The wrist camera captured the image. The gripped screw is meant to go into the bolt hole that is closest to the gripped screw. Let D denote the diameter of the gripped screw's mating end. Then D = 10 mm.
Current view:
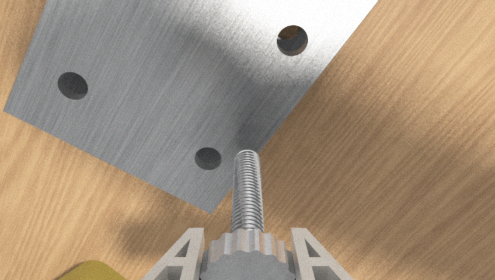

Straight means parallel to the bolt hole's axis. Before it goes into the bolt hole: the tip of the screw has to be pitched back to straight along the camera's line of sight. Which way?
Toward the lens
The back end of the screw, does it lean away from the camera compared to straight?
No
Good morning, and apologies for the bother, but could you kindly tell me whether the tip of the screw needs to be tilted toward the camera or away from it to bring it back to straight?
Toward
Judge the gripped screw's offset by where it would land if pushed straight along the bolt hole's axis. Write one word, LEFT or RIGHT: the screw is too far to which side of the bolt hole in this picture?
RIGHT
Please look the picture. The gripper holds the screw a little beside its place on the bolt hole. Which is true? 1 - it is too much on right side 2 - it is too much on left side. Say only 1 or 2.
1
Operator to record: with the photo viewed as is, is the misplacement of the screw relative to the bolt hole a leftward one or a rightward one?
Rightward
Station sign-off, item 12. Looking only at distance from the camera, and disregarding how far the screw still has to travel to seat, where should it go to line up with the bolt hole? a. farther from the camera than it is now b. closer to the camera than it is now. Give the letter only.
a
